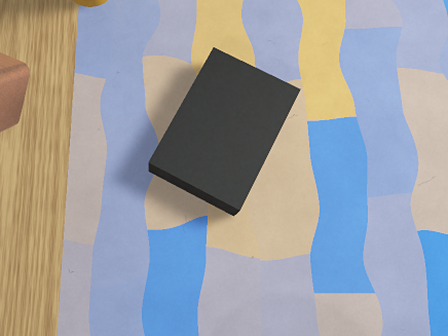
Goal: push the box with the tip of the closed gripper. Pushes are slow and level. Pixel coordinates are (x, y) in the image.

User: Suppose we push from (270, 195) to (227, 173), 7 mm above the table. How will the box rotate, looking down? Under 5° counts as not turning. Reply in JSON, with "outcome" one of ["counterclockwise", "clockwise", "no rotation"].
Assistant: {"outcome": "clockwise"}
